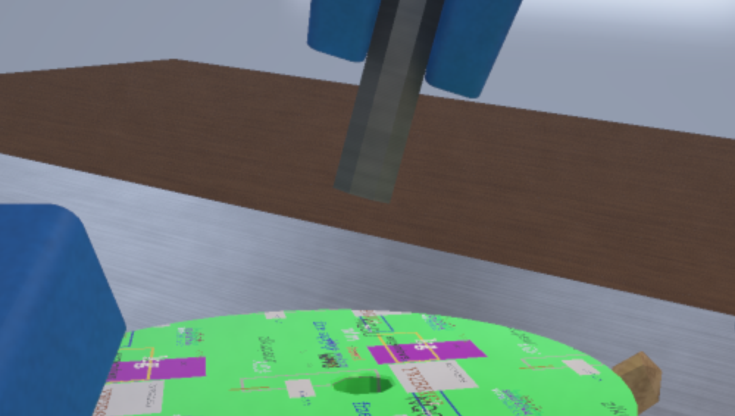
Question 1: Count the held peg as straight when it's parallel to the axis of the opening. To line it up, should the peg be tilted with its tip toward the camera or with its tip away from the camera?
Tilt it 2° with its tip away from the camera.

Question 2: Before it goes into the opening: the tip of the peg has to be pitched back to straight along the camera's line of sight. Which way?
Away from the lens

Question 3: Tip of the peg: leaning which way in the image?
Left
